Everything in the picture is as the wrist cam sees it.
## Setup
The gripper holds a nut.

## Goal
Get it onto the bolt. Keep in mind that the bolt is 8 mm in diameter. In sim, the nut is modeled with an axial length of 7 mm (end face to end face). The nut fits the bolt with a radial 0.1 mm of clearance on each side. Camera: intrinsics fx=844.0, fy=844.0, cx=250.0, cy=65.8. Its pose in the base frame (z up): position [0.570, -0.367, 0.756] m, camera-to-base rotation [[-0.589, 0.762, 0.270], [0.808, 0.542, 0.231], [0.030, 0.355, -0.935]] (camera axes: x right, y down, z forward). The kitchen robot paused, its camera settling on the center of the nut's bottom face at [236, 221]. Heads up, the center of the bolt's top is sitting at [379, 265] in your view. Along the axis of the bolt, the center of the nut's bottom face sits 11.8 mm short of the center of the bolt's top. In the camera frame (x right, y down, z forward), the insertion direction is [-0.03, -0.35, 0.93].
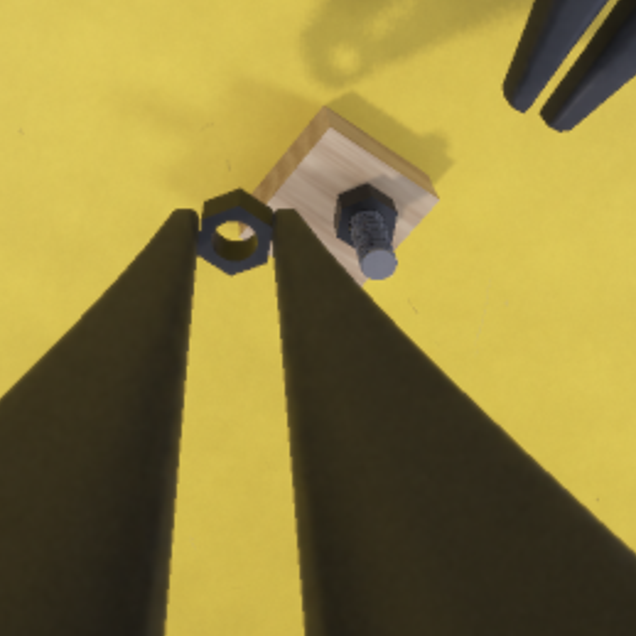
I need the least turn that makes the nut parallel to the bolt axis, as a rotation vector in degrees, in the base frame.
[-3, -2, 0]
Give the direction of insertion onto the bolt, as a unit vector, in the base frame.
[0.00, 0.00, -1.00]
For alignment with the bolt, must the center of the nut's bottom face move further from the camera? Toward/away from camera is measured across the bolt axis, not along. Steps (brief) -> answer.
Leading end at [236, 221], bolt at [379, 265]
Gap along the axis ≈ 11.8 mm
Pushed straight on, it lands at [235, 190]
Its miss has a component of 97.7 px nearer to the camera
Scale that way ≈ 4.24 px/mm
Offset = 97.7 / 4.24 = 23.0 mm
=> yes
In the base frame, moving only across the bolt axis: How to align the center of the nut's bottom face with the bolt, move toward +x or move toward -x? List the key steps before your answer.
Move to the right ≈ 26.1 mm, along [-0.72, 0.69, 0.00]
Move further from the camera ≈ 23.0 mm, along [0.69, 0.72, 0.00]
x: 26.1 × -0.72 + 23.0 × 0.69 = -2.9 mm
=> -x
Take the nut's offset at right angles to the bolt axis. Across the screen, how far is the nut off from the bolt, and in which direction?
26.1 mm to the left
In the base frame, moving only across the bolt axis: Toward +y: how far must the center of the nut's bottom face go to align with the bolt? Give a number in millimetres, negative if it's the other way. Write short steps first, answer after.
Move to the right ≈ 26.1 mm, along [-0.72, 0.69, 0.00]
Move further from the camera ≈ 23.0 mm, along [0.69, 0.72, 0.00]
y: 26.1 × 0.69 + 23.0 × 0.72 = 34.6 mm
=> 34.6
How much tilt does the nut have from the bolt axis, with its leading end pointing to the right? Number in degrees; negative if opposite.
4
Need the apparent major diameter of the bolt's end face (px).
37
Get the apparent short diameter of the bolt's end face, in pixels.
31
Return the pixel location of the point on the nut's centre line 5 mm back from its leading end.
[234, 236]
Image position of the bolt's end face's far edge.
[381, 280]
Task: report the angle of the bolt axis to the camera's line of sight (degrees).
35
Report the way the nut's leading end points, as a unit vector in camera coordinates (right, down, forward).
[0.04, -0.36, 0.93]
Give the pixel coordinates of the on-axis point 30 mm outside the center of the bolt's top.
[408, 364]
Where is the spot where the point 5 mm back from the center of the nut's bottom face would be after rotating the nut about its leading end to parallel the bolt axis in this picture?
[236, 236]
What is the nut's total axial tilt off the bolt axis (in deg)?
4
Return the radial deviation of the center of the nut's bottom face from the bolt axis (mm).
34.8
